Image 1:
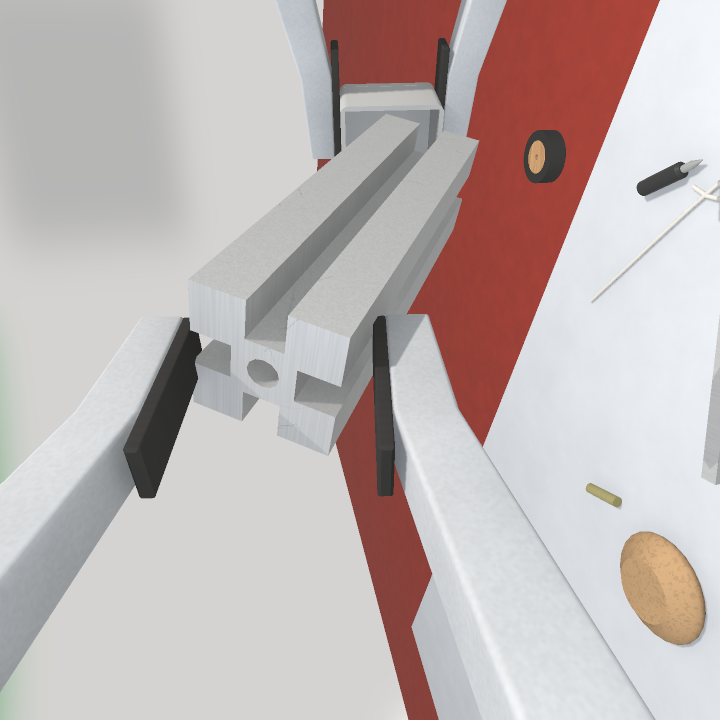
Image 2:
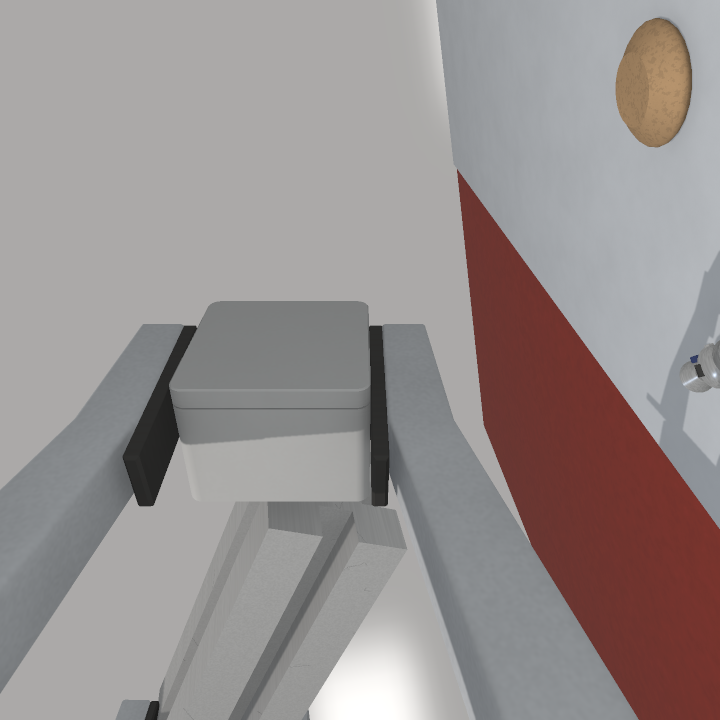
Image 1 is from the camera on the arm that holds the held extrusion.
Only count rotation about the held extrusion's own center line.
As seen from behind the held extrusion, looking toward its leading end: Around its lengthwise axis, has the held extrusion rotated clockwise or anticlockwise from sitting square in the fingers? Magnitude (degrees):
10° clockwise

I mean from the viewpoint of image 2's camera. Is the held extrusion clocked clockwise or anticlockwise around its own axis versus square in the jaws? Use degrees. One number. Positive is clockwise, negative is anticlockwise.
-10

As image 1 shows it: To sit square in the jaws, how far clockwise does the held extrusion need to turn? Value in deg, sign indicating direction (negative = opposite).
-10

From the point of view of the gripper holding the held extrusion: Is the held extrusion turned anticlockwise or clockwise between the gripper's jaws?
clockwise

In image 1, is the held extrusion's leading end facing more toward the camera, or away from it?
away
